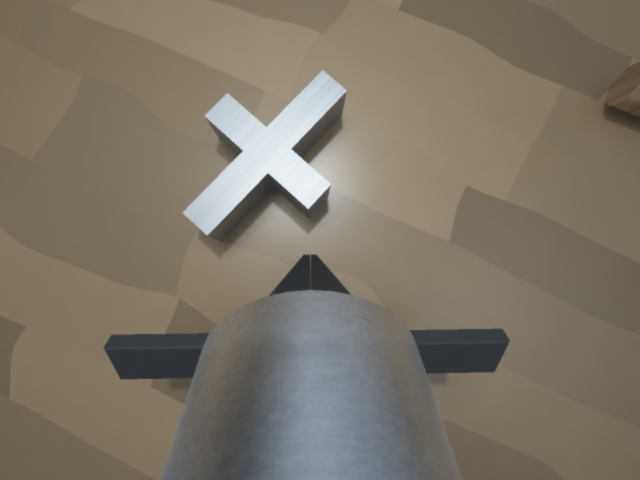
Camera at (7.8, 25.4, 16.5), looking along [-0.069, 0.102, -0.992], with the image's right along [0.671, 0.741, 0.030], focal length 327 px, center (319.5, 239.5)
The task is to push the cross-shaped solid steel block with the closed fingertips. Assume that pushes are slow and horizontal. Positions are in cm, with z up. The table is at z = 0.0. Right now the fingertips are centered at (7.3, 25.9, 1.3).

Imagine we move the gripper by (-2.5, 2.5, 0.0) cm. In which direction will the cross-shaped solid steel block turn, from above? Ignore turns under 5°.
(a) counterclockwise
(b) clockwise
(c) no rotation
a

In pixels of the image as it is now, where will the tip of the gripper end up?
(314, 189)

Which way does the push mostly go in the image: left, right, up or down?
up
